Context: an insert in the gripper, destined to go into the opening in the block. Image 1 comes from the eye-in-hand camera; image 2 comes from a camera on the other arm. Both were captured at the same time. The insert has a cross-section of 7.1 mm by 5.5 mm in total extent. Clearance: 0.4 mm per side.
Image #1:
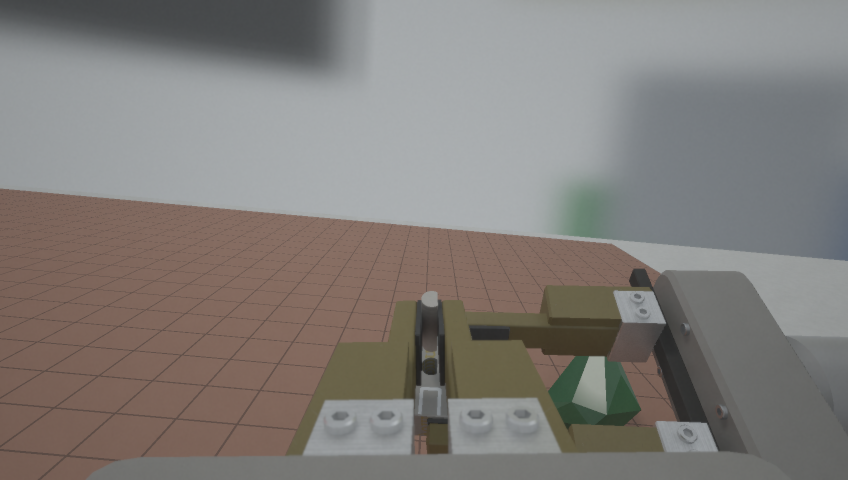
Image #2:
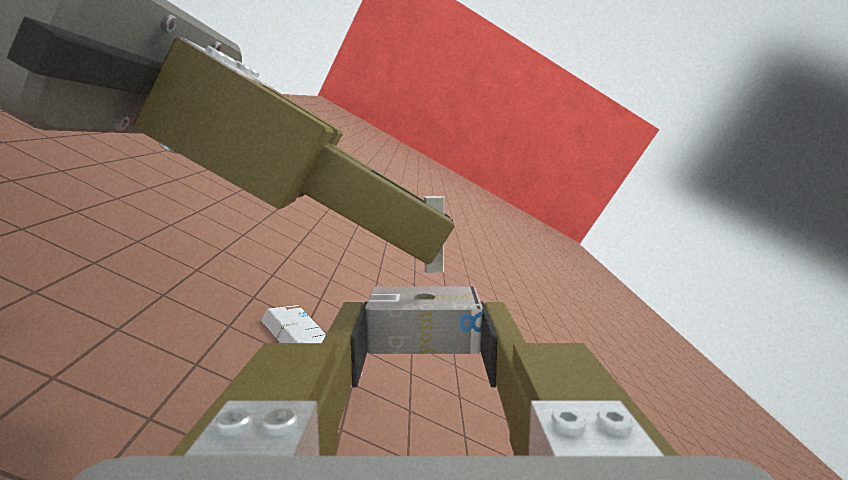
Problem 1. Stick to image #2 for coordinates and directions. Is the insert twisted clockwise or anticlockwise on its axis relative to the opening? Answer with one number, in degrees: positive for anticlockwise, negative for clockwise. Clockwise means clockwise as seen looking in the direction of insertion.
4

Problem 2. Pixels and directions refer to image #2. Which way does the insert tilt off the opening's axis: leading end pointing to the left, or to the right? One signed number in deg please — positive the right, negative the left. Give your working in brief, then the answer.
Leading end at (434, 271)
20 mm back along its center line: (434, 215)
If it were straight, that would be at (434, 215)
The difference has a component of 0.0 px to the left
At about 2.87 px/mm, that's 0.0 / 2.87 = 0.0 mm
Its tail end leans asin(0.0 / 20) = 0° that way
So: 0

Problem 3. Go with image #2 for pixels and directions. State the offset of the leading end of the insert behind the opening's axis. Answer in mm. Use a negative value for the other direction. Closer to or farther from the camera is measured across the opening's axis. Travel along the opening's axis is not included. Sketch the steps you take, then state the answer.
Image #2: leading end at (434, 271), opening at (424, 297)
Image #1: leading end at (431, 344), opening at (431, 366)
Let g be the gap along the axis, d the offset away from image #2's camera, and s the offset to the right in image #2
s ≈ 3.5 mm
In image #2 it looks 9.3 mm out along the axis: 0.94 g + 0.34 d = 9.3
In image #1 it looks 0.2 mm across the axis (right is positive): -1.0 d + 0.07 s = 0.2
Solving: g = 9.9 mm, d = 0.0 mm
So: 0.0

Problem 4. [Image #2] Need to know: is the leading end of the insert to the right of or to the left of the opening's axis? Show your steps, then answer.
Leading end at (434, 271), opening at (424, 297)
Gap along the axis ≈ 9.9 mm
Pushed straight in, it lands at (434, 297)
Its miss has a component of 9.7 px to the right
Scale that way ≈ 2.75 px/mm
Offset = 9.7 / 2.75 = 3.5 mm
So: Right
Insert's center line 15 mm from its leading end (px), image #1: (431, 319)
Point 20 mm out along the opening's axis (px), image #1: (431, 335)
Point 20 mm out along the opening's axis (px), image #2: (424, 243)
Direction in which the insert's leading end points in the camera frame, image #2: [0.00, 0.98, 0.22]
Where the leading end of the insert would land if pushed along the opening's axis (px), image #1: (431, 358)

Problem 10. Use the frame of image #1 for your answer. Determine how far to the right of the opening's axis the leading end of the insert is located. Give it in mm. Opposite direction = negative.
0.2
